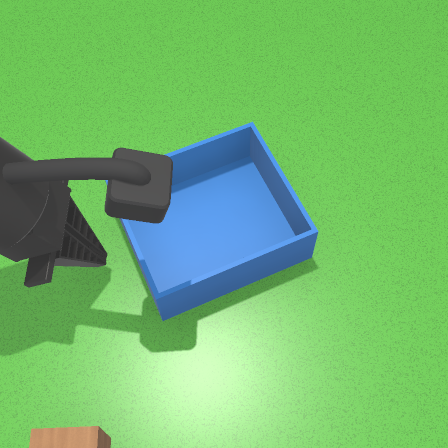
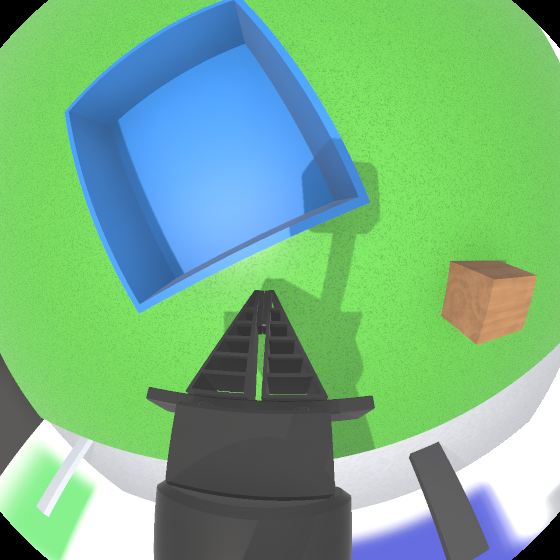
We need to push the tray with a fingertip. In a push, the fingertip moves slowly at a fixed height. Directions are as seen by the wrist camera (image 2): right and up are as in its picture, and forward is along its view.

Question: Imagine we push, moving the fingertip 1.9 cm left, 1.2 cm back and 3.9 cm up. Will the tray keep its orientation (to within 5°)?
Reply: Yes.

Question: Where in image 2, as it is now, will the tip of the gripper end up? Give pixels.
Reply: (228, 224)
